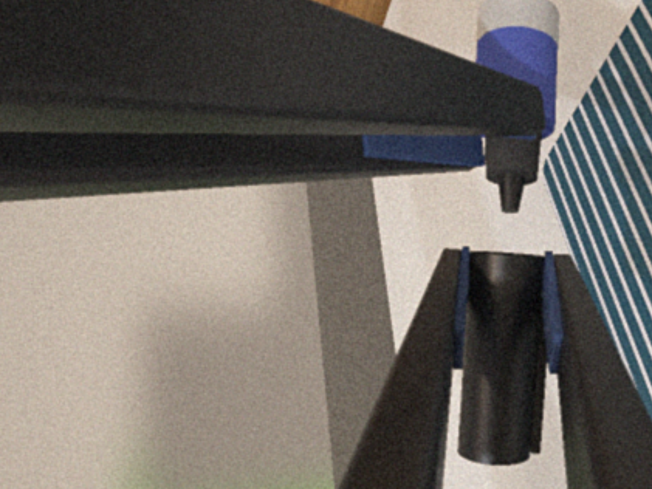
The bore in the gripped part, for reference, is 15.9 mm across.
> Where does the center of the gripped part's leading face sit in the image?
(507, 252)
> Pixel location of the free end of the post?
(510, 211)
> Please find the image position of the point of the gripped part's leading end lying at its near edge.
(507, 253)
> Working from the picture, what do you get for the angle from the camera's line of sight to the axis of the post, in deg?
74
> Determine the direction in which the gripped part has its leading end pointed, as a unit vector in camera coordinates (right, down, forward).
[0.07, -1.00, -0.07]
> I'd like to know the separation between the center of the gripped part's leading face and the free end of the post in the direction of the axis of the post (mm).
11
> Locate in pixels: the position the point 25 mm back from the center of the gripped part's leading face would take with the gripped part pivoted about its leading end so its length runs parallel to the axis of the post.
(503, 354)
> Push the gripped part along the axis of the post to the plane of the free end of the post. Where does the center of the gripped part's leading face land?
(509, 208)
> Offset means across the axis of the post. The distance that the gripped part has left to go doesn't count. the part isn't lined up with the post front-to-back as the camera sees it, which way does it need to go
back, away from the camera
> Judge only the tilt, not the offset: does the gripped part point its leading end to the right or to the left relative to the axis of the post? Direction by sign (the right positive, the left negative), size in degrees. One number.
+1
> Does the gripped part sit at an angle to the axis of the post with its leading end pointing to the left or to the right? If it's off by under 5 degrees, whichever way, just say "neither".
neither
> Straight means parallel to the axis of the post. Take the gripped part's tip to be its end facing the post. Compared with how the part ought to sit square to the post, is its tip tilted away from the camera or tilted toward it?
Toward it
